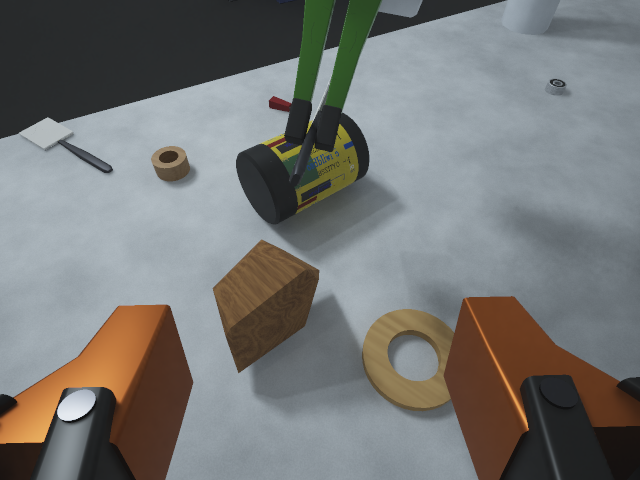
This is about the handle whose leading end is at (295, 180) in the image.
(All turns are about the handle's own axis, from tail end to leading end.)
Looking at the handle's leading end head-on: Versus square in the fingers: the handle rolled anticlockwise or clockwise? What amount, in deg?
13° clockwise
